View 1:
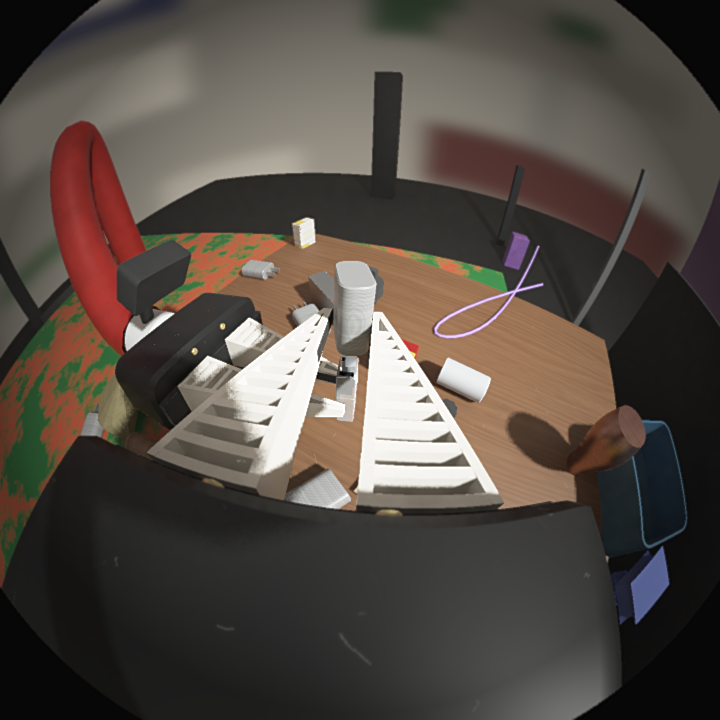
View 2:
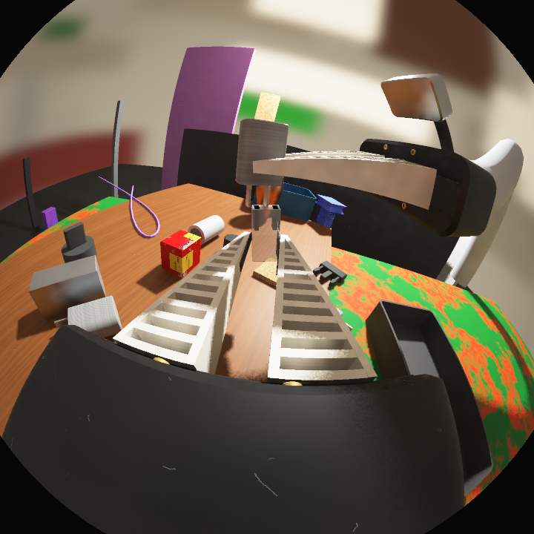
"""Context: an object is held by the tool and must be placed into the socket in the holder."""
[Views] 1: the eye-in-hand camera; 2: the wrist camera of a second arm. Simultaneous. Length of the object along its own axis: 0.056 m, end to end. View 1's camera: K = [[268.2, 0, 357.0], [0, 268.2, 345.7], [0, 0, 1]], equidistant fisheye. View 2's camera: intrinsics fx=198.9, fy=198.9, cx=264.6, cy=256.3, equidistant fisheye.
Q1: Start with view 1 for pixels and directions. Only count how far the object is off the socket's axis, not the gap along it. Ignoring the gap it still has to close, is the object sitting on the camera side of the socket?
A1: No
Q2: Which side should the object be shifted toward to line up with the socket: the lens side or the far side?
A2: the lens side
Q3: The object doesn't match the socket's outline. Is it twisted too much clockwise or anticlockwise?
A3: anticlockwise
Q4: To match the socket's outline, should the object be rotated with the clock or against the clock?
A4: with
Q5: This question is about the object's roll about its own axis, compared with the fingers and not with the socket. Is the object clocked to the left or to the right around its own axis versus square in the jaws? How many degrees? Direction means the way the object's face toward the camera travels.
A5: Right, 15 deg
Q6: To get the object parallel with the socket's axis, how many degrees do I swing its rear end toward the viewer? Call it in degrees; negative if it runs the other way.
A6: -4
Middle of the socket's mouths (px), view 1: (347, 366)
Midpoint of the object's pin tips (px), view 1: (348, 358)
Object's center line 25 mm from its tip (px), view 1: (350, 325)
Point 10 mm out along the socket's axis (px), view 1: (348, 353)
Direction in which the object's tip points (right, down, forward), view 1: [-0.07, 0.75, 0.66]
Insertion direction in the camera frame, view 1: [-0.05, 0.80, 0.60]
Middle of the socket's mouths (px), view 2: (266, 207)
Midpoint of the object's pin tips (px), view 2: (256, 206)
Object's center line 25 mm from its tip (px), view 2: (260, 169)
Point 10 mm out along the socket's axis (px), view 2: (266, 192)
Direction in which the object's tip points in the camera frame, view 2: [-0.10, 0.86, 0.50]
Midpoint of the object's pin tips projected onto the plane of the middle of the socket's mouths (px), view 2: (256, 207)
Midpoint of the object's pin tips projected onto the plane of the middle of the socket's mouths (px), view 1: (348, 359)
